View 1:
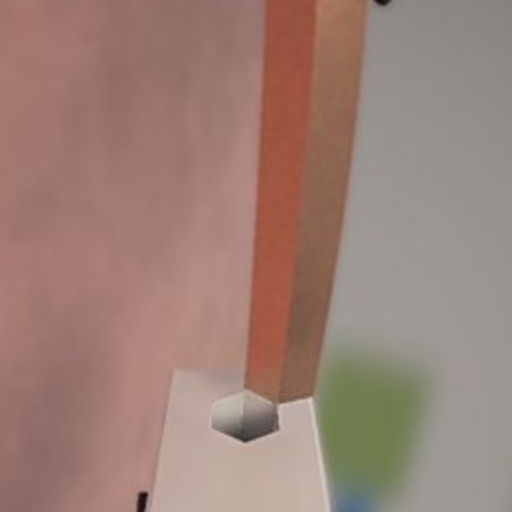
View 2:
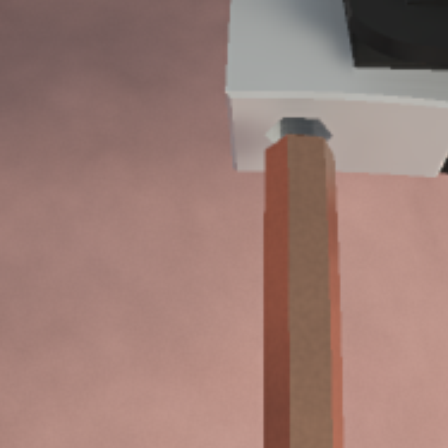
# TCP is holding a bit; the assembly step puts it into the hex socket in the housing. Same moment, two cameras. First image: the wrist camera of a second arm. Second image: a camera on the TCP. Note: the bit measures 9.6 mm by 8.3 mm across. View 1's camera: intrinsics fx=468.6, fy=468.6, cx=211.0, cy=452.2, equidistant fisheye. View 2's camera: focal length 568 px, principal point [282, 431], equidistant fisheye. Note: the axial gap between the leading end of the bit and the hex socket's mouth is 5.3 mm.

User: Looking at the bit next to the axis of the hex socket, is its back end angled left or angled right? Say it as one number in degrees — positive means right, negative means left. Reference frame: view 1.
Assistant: 0
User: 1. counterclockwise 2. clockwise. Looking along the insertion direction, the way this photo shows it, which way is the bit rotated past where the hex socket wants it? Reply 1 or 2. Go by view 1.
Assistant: 2
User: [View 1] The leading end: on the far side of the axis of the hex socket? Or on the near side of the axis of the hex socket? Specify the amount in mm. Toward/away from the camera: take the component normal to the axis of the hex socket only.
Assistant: 0.6 mm to the far side
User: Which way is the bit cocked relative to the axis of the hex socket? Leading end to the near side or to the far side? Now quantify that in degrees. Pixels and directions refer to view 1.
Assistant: 0°
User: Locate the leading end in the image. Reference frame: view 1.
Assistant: [279, 383]
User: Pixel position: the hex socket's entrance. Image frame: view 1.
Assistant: [244, 415]
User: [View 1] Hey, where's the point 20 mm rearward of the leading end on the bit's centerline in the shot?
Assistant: [298, 224]
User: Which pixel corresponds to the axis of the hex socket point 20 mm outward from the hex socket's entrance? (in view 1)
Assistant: [255, 270]
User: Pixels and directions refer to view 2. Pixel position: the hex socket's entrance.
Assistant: [298, 135]
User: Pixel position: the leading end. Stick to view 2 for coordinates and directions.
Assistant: [300, 149]
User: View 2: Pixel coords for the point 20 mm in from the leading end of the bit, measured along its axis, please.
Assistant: [302, 283]
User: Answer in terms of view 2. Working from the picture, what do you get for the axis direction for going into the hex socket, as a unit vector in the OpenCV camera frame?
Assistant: [-0.01, -0.99, 0.11]
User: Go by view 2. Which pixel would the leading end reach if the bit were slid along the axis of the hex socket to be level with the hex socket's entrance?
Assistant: [299, 119]
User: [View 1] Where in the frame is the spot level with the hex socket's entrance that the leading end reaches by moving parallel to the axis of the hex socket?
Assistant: [275, 416]
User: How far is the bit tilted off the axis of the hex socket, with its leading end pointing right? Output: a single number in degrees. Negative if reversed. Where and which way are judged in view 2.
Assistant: 0
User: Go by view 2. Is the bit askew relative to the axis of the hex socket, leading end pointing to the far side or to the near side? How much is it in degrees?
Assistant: 0°
